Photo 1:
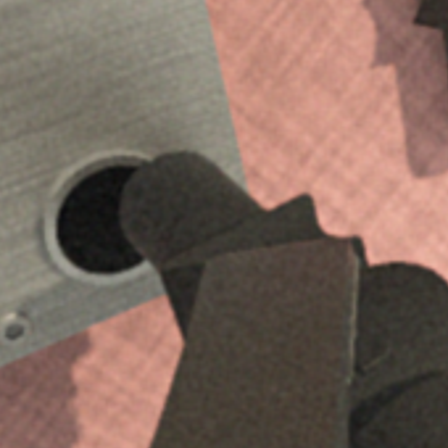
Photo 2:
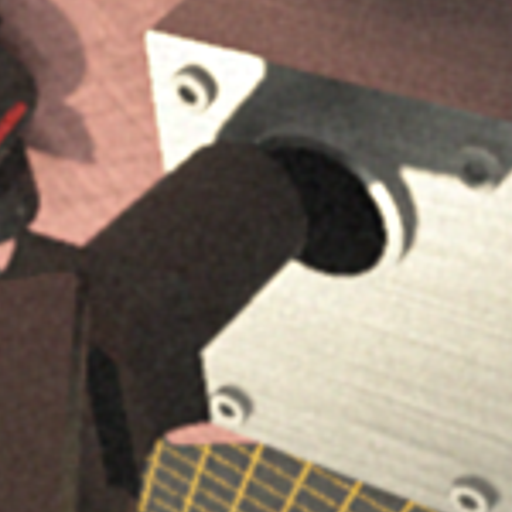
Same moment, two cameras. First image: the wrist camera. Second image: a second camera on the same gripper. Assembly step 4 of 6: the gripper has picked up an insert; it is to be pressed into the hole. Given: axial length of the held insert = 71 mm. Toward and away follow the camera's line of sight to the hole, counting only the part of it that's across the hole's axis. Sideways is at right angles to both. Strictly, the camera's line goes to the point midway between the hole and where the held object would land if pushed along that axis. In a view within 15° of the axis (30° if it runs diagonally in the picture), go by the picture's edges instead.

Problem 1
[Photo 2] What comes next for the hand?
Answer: Tilt the insert's rear end 4 degrees to the right, pivoting on its tip. Shift the insert 6.3 mm to the right and 4.8 mm toward the viewer. Then push it straight in.
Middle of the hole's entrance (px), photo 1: (115, 221)
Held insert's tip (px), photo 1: (171, 200)
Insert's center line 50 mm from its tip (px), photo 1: (366, 395)
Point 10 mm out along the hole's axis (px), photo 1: (142, 252)
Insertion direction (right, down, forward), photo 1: [-0.54, -0.42, 0.73]
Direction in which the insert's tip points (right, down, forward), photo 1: [-0.58, -0.45, 0.68]
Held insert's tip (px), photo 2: (246, 202)
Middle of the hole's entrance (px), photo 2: (316, 213)
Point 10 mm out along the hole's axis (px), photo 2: (268, 270)
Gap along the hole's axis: 1.1 mm
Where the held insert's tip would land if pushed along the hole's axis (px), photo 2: (251, 196)
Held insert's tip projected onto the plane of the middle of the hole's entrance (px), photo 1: (168, 197)
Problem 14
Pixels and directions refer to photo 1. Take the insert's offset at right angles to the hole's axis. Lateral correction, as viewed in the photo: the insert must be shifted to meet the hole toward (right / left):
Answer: Left
